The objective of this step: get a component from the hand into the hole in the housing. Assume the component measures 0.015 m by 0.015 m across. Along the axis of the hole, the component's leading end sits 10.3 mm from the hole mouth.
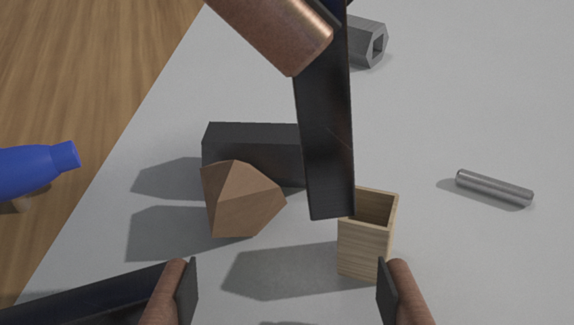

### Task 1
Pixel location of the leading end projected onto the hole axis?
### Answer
(370, 185)
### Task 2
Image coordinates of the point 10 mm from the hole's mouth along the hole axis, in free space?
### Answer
(370, 186)
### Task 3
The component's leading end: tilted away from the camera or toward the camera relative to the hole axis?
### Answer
Toward
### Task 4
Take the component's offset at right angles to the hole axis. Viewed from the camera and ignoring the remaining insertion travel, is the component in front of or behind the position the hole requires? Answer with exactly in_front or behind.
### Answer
in_front
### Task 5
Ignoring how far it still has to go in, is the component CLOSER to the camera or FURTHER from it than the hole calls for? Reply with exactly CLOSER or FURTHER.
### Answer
CLOSER
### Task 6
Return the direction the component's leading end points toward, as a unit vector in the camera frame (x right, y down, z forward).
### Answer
[0.12, 0.80, 0.59]
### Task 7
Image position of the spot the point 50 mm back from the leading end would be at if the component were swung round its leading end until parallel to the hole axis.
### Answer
(331, 69)
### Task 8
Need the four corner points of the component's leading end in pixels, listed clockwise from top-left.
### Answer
(306, 191), (349, 185), (357, 215), (310, 221)
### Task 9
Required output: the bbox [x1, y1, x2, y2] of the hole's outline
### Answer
[342, 187, 395, 227]
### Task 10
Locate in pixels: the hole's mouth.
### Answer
(369, 206)
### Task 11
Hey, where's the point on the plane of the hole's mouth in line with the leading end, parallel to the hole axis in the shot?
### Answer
(330, 223)
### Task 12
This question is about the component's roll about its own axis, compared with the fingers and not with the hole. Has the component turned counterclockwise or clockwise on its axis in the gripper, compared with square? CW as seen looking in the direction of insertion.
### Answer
Counterclockwise
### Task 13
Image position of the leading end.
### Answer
(330, 202)
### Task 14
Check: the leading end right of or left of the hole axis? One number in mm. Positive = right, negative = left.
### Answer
-13.1
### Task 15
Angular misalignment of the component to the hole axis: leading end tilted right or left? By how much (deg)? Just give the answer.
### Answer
Right, 4.3 degrees
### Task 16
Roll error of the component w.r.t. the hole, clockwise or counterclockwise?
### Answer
Counterclockwise
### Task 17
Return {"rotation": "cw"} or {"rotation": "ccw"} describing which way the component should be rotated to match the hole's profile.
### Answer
{"rotation": "cw"}
